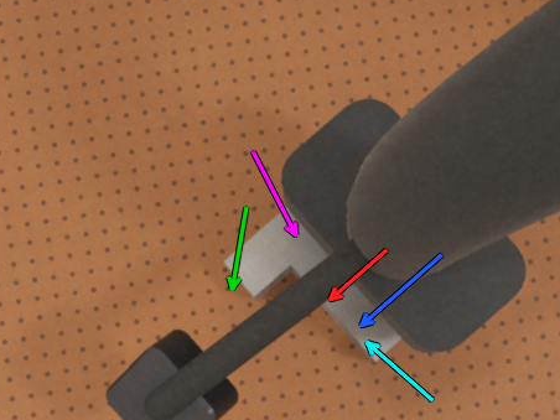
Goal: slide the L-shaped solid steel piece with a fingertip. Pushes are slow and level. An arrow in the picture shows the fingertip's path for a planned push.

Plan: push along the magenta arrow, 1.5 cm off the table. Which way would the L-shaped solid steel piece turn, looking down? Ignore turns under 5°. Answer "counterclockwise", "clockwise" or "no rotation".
no rotation
